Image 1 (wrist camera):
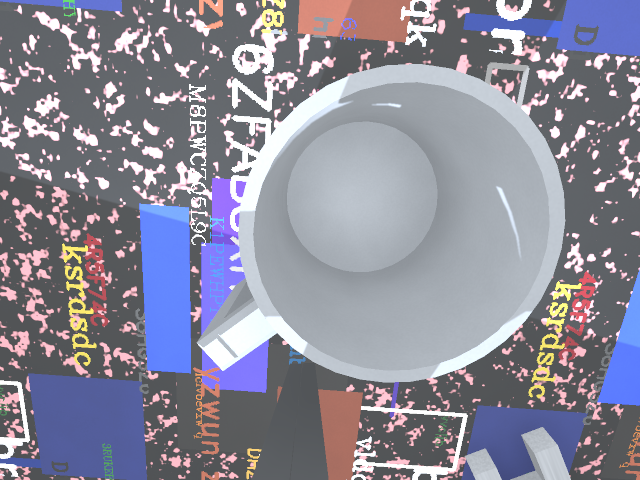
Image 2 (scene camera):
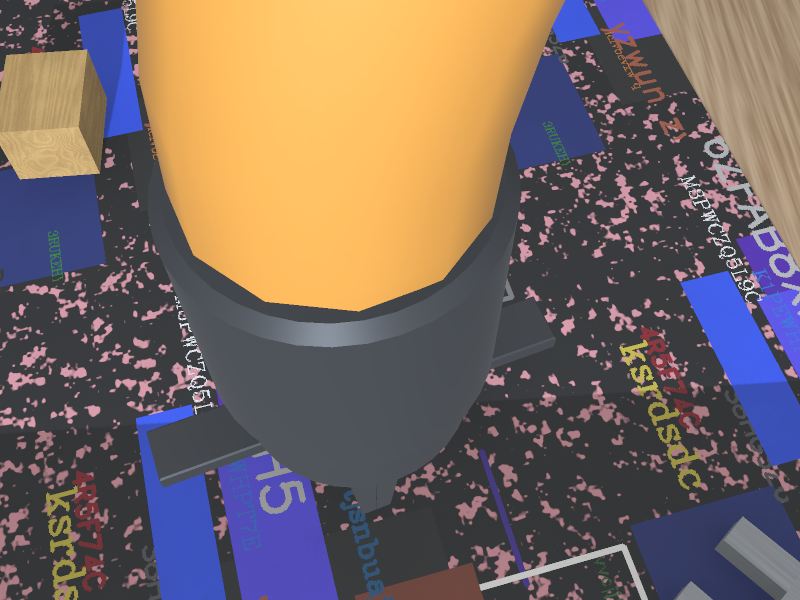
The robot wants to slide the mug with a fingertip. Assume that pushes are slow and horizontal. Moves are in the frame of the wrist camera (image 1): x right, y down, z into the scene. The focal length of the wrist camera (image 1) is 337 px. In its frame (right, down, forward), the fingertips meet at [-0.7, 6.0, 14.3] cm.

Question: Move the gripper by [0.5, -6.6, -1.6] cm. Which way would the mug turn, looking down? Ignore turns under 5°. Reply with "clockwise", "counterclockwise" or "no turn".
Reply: clockwise

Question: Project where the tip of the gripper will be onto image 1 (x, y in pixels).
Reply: [315, 223]

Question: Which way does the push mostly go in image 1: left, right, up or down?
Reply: up

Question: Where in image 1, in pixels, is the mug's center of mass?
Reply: [358, 220]
